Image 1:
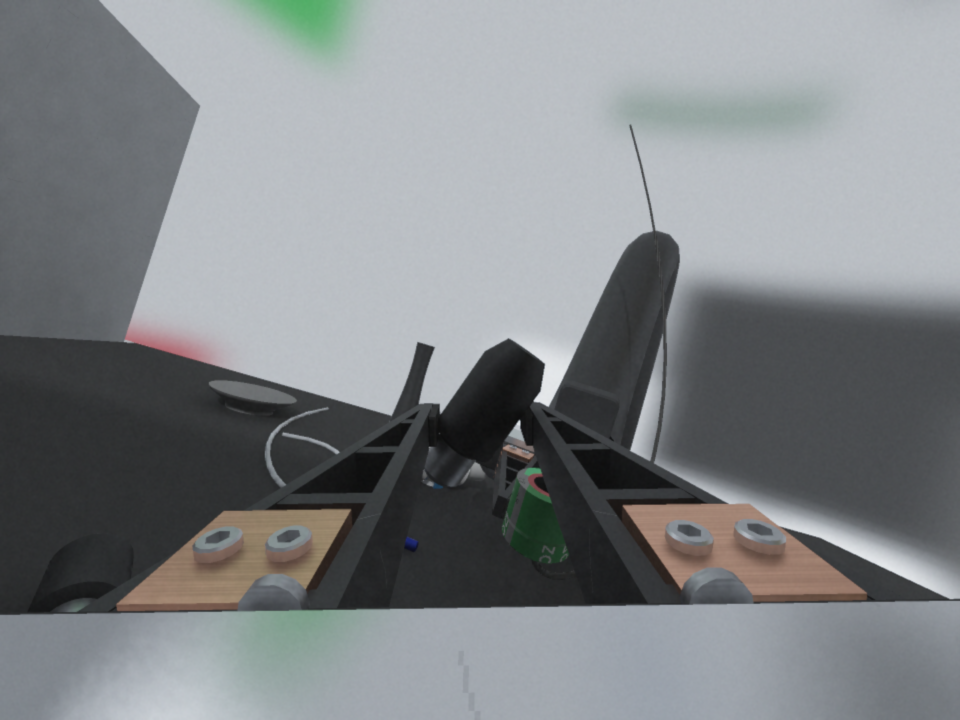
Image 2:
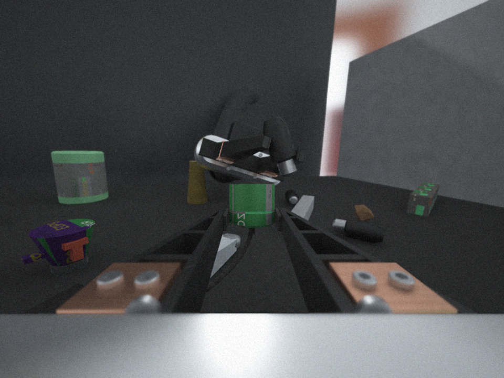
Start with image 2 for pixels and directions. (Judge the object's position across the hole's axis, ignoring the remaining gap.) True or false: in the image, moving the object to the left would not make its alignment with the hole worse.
True
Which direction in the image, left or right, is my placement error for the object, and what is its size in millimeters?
Right, 25.8 mm
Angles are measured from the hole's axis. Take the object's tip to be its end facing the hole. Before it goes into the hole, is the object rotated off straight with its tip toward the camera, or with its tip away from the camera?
It's rotated with its tip away from the camera.
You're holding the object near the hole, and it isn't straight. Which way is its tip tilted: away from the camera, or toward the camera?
away
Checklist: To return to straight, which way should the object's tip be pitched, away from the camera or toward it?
The tip should be pitched 9.7° toward the camera.
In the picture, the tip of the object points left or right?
right
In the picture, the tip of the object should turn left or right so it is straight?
left
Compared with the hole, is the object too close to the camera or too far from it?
Too far
